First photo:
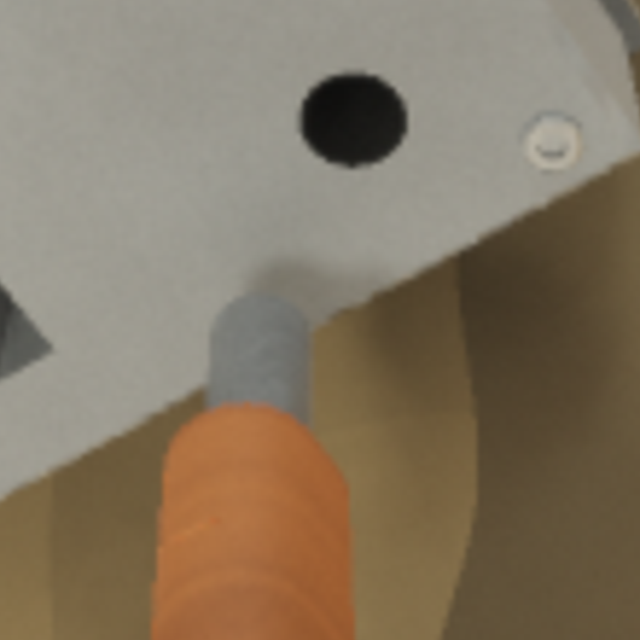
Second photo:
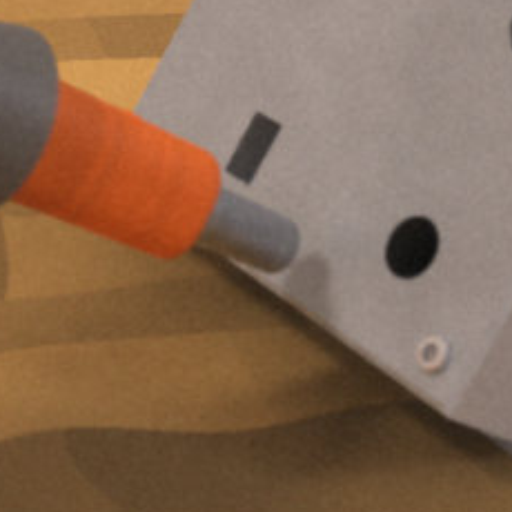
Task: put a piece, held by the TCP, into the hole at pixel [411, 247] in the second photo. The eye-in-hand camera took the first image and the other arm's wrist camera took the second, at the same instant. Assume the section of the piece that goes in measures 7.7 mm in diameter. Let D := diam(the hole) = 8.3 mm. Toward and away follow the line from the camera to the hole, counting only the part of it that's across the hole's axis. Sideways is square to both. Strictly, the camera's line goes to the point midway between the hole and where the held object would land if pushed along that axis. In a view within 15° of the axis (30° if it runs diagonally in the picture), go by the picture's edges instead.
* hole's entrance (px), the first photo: [353, 120]
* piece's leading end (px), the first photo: [260, 333]
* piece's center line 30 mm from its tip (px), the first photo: [255, 606]
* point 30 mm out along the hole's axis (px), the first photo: [355, 354]
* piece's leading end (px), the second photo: [277, 245]
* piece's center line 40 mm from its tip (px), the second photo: [33, 139]
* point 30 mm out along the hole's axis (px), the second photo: [251, 165]
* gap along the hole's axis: 7 mm
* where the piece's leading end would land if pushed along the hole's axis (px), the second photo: [311, 260]
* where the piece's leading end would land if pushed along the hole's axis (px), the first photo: [263, 282]
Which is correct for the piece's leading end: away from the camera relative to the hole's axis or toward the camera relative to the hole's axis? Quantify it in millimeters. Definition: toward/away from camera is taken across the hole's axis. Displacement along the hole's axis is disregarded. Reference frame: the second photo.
away, 15 mm
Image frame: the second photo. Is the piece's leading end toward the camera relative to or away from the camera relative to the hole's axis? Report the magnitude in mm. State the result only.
away, 15 mm
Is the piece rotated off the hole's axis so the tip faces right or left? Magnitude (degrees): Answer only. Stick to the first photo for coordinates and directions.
left, 1°
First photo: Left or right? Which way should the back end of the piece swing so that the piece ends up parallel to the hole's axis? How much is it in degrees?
left, 1°
